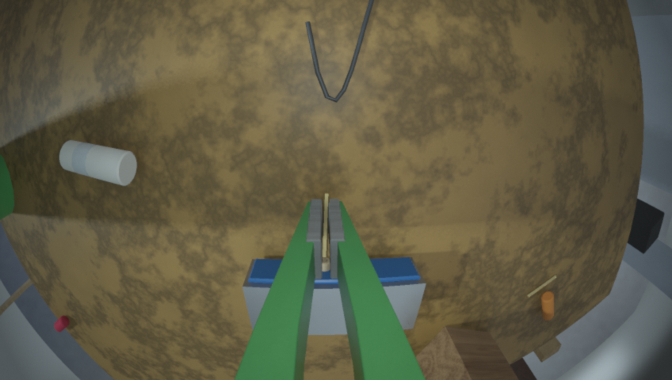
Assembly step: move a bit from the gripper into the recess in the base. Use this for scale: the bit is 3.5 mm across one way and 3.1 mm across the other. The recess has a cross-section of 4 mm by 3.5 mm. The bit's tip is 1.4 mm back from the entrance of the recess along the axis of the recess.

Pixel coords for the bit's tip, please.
[324, 256]

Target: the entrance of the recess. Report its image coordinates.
[324, 260]

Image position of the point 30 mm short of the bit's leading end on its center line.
[326, 205]

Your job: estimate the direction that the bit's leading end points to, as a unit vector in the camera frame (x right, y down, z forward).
[-0.04, 0.97, 0.24]

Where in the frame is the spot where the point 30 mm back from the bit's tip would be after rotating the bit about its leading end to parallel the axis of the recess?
[324, 207]

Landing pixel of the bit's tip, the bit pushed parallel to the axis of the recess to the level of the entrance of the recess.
[324, 258]

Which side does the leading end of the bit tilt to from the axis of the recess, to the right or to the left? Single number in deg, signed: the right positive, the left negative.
-1

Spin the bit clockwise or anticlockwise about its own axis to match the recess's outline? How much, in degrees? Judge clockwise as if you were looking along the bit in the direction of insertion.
Unclear from this view: probably between 52 deg clockwise and 14 deg anticlockwise. A closer look or another angle would help.

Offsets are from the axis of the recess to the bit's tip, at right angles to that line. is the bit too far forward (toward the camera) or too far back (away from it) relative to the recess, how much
too far back, 1.9 mm

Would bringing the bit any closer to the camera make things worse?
No

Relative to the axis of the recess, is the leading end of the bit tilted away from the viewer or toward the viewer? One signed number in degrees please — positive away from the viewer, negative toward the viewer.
-6

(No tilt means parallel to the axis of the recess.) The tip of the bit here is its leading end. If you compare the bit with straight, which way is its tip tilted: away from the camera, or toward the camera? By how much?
Toward the camera, 6 degrees
